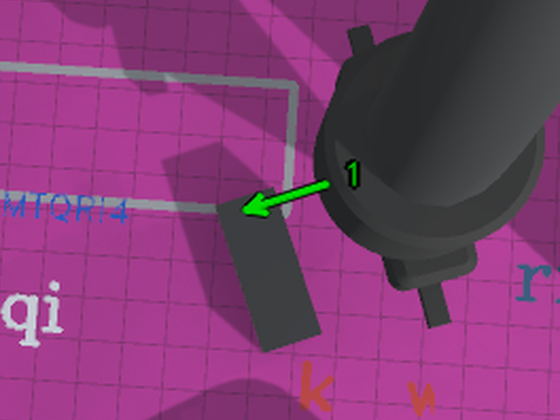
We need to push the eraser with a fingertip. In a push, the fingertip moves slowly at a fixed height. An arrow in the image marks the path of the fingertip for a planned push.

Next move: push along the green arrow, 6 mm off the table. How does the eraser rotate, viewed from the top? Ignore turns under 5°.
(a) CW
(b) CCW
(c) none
b
